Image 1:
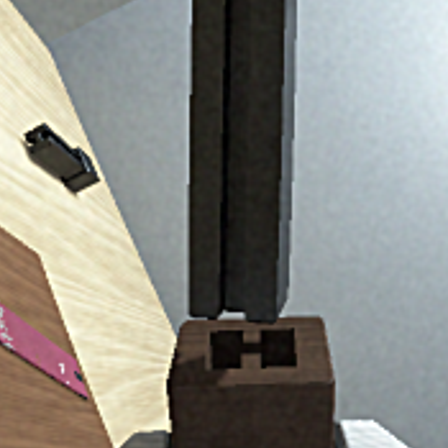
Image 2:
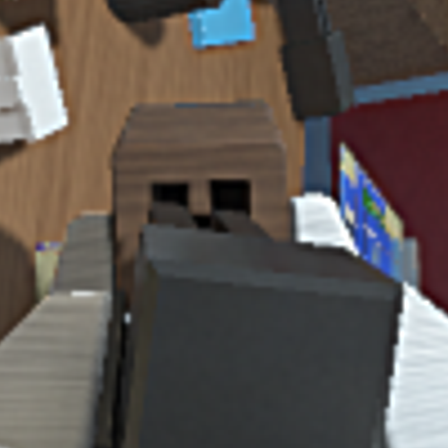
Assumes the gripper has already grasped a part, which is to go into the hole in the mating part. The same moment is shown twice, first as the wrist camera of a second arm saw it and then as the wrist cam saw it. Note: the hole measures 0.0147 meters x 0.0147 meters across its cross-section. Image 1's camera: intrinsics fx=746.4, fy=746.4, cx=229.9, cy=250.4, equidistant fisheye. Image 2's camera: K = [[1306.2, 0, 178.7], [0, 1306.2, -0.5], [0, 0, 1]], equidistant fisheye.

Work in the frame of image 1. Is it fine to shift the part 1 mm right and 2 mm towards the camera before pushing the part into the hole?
No. That move goes the wrong way. Swing the part's back end 4.3° left and 6.3° towards the camera, pivoting on its tip. Twist it 9.5° counterclockwise, as seen from its back end. Move the part 1 mm right and 2 mm away from the camera. Then guide it straight in.
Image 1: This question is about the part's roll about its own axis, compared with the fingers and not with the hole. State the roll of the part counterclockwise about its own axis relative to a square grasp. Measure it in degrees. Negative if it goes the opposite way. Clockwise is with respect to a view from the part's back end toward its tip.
-9.3
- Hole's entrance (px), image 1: [251, 348]
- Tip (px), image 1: [240, 310]
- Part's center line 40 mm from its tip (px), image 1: [245, 54]
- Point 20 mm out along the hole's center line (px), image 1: [245, 231]
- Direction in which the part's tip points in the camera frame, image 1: [-0.02, 0.98, 0.21]
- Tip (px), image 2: [191, 254]
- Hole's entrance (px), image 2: [201, 229]
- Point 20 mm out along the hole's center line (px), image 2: [200, 261]
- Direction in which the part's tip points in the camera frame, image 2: [-0.05, 0.08, 1.00]
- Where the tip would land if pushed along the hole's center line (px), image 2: [192, 242]
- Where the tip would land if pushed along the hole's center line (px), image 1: [242, 353]
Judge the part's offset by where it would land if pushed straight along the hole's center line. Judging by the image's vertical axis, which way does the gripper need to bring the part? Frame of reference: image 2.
Up
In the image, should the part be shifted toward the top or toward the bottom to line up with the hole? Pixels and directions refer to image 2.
Toward the top
